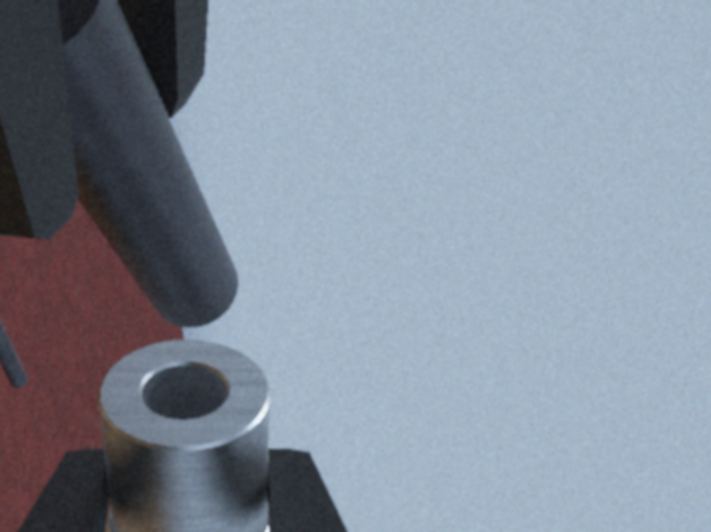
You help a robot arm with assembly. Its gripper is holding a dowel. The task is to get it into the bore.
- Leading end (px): (194, 285)
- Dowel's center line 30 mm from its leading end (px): (109, 136)
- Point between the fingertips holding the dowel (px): (104, 162)
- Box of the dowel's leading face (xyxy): [150, 244, 238, 327]
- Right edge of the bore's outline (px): (227, 387)
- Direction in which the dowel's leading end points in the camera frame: [0.19, 0.32, 0.93]
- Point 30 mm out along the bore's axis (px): (176, 182)
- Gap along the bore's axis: 21.2 mm
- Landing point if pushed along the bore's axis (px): (198, 428)

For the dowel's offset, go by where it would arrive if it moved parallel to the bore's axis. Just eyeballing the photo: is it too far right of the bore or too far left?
It's too far right.

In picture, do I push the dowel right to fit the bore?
No

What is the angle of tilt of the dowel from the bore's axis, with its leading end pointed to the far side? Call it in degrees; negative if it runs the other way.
32

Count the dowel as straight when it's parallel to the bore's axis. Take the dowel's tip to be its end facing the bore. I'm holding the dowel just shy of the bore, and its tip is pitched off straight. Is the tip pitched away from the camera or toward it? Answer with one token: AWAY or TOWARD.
AWAY

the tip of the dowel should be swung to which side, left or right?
left

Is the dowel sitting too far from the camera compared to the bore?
No

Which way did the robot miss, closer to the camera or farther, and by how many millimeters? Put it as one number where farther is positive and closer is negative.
-7.7 mm
